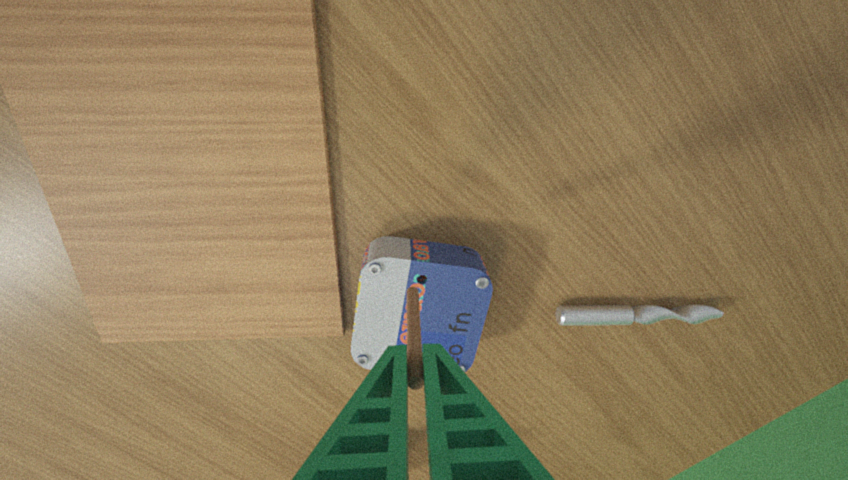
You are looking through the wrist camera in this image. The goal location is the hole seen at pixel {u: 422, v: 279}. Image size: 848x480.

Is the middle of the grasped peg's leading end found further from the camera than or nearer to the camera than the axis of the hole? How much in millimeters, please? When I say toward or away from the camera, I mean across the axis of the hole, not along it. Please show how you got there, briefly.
Tip at (412, 291), hole at (422, 279)
Gap along the axis ≈ 22.5 mm
Pushed straight in, it lands at (411, 261)
Its miss has a component of 18.9 px nearer to the camera
Scale that way ≈ 2.25 px/mm
Offset = 18.9 / 2.25 = 8.4 mm
=> nearer, 8.4 mm
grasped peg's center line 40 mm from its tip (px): (415, 375)
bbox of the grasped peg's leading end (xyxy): [406, 286, 418, 296]
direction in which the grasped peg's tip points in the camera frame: [-0.04, -0.41, 0.91]
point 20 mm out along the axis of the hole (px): (424, 307)
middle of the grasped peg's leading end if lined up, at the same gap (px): (424, 311)
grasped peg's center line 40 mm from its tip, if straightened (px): (416, 375)
